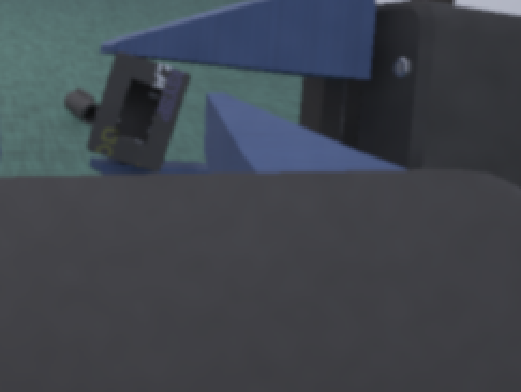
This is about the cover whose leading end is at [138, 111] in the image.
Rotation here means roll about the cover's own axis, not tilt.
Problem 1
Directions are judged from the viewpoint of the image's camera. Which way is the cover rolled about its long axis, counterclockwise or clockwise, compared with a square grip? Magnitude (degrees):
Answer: Clockwise, 12 degrees
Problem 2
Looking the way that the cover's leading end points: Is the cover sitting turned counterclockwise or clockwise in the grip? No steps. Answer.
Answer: Counterclockwise
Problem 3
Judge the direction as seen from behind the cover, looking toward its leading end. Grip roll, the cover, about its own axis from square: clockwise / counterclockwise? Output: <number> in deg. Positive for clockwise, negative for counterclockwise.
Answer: -12
